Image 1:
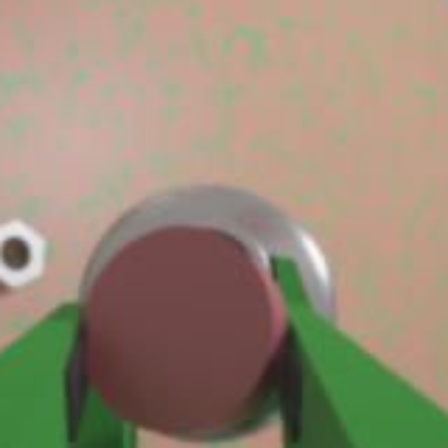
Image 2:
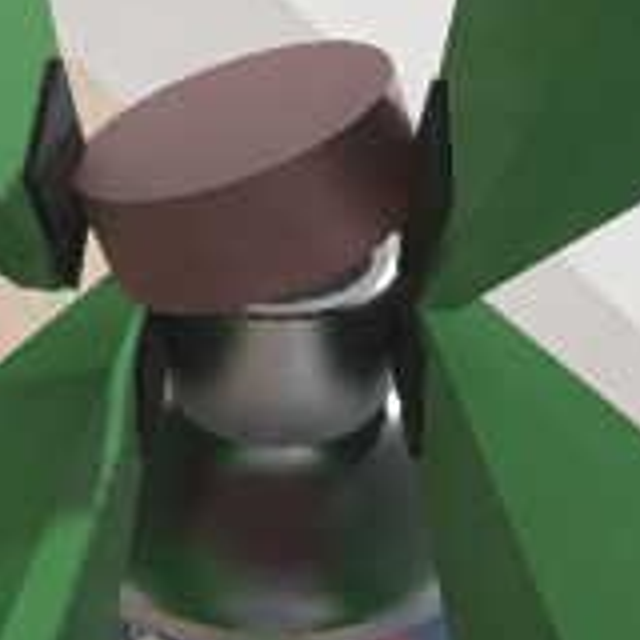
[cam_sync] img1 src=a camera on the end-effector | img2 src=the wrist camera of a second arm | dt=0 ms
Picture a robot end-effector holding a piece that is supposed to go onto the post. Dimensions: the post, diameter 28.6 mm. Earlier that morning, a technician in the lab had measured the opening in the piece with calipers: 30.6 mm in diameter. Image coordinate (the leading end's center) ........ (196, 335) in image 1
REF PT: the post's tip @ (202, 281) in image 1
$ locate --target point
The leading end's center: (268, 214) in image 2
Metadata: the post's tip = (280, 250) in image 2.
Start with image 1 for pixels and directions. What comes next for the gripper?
Swing the piece's tail end 18° right, pivoting on its leading end. Move the piece 1 mm right and 13 mm up in the image. Then push it straight on.

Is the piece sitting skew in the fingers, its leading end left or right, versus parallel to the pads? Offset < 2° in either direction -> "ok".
Right
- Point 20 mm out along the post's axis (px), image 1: (200, 257)
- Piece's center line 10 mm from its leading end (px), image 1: (177, 327)
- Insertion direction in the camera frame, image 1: [0.07, 0.34, 0.94]
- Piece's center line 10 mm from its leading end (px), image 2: (237, 133)
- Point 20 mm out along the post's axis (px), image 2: (280, 100)
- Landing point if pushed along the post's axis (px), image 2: (268, 309)
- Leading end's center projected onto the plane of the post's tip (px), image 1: (198, 344)
